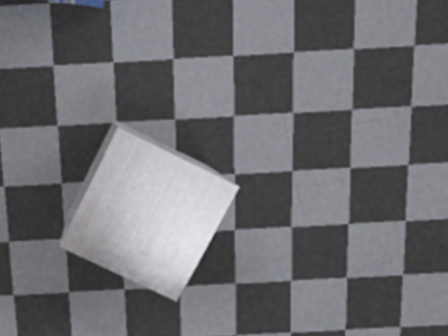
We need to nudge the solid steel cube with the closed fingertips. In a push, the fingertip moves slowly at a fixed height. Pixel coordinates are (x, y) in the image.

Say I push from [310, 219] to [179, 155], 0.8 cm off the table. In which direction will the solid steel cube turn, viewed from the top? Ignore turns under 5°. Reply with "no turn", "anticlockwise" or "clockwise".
anticlockwise
